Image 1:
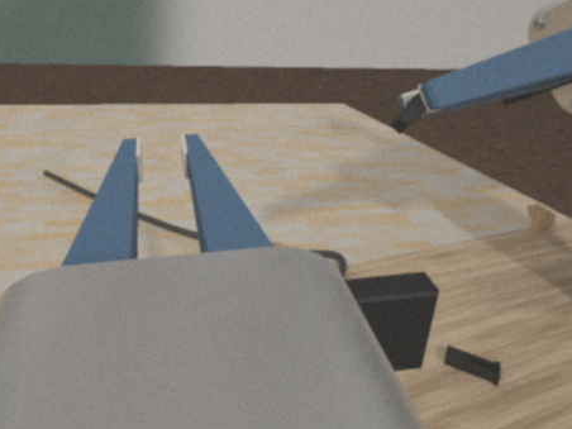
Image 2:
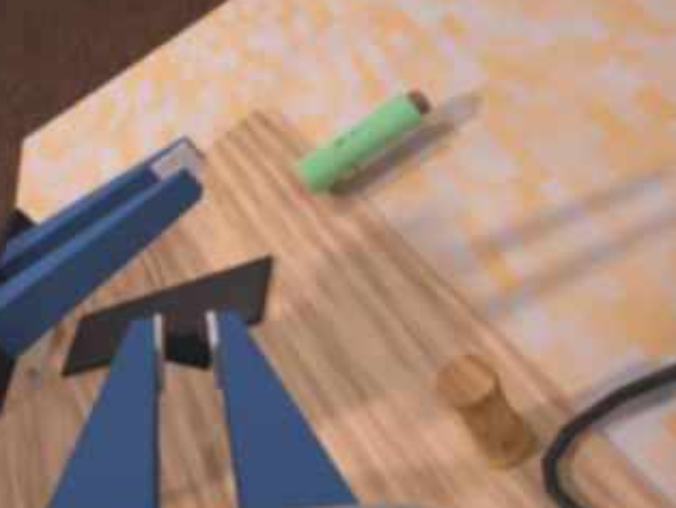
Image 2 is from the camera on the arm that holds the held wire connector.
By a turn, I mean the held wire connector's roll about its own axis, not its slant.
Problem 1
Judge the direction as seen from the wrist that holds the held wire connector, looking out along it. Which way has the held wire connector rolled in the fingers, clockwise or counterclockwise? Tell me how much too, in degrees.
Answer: 18 degrees clockwise
